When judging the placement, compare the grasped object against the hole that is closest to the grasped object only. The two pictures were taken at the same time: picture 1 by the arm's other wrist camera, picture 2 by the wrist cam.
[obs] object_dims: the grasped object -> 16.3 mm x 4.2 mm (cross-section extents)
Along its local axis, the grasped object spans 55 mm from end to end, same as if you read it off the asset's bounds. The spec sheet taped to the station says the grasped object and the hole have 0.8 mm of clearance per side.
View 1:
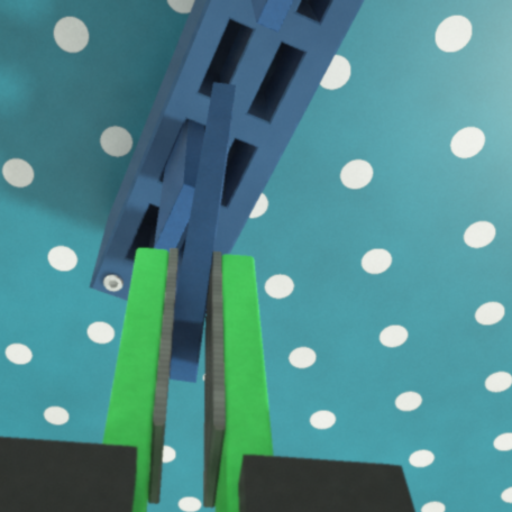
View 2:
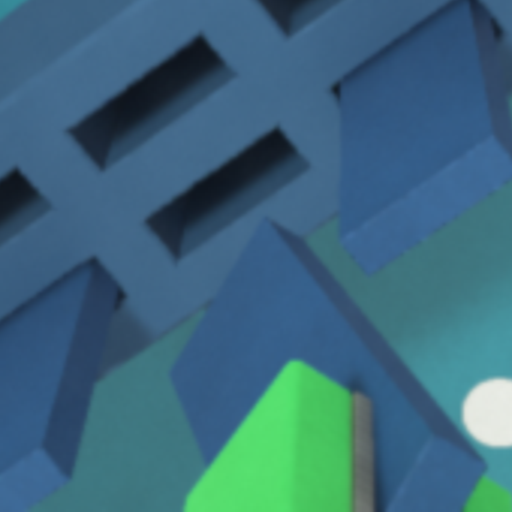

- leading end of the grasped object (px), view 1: x=221, y=118
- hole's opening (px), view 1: x=224, y=62
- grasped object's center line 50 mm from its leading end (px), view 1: x=188, y=327
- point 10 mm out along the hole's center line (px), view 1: x=225, y=75
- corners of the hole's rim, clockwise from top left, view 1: x=229, y=18, x=253, y=29, x=220, y=102, x=197, y=92
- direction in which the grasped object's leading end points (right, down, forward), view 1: [0.13, -0.77, 0.63]
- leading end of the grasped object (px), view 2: x=235, y=305
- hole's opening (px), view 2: x=227, y=196
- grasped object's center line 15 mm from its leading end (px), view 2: x=267, y=358
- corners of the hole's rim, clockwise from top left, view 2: x=143, y=222, x=277, y=127, x=311, y=169, x=177, y=263
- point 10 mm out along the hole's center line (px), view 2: x=220, y=241
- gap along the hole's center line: 26.7 mm
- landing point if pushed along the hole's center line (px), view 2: x=251, y=175
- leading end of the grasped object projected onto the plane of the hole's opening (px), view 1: x=219, y=76
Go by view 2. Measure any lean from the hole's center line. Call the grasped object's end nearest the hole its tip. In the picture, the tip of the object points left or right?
left
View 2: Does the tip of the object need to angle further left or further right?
Further right
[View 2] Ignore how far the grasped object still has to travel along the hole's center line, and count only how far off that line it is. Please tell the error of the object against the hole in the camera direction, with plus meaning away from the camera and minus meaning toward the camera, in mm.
-2.6 mm
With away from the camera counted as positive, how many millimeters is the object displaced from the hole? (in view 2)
-2.6 mm
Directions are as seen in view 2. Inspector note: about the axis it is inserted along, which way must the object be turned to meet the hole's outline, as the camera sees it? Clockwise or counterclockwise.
clockwise
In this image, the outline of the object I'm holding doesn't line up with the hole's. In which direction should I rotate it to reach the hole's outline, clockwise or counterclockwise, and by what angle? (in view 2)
Clockwise, 18.6°.
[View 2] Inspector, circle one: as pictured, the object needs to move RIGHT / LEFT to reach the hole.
Left
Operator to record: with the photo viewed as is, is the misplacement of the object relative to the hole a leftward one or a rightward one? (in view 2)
Rightward
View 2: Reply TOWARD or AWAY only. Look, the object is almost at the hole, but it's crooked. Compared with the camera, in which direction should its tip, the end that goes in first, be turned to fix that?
TOWARD
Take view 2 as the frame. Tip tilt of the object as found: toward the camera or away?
As found, the tip is tilted 14.2° away from the camera.
